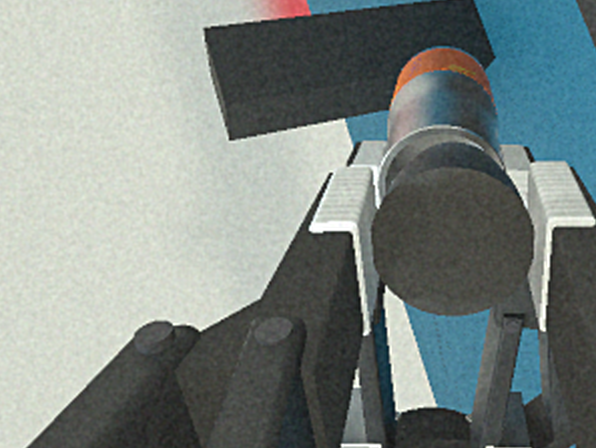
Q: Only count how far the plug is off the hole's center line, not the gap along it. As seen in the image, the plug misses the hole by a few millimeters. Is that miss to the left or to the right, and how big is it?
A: To the right, 3 mm
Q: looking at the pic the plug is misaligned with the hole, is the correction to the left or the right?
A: to the left
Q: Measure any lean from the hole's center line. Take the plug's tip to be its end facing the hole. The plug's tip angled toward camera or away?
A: away
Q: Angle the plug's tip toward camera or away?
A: toward
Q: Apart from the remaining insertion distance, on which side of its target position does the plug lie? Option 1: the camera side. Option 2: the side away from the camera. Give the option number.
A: 1
